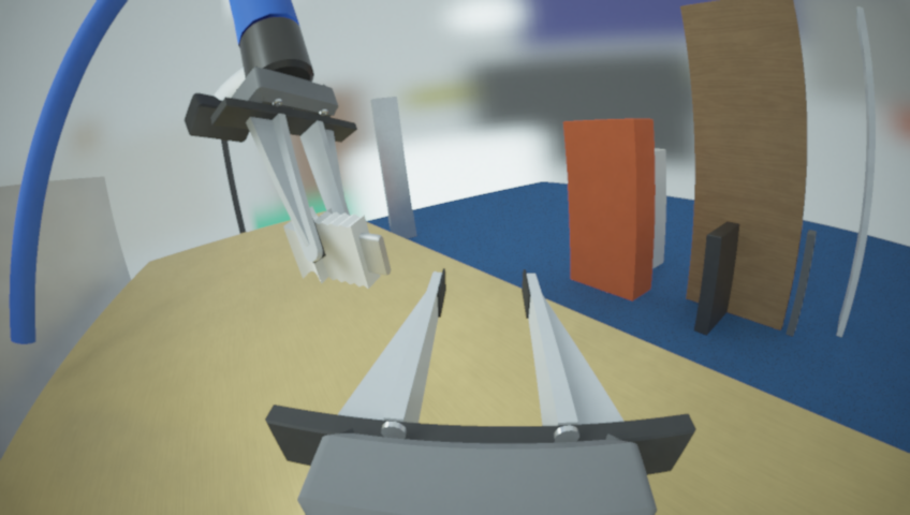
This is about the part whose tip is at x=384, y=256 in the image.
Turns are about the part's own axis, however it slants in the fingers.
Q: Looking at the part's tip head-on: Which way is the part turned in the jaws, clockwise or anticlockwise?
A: Anticlockwise
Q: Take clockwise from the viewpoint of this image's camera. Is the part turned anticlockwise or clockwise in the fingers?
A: Anticlockwise
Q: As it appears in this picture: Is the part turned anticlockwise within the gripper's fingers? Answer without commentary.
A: Yes
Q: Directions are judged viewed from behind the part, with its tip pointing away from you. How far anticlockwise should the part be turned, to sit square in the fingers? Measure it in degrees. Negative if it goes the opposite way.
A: 25
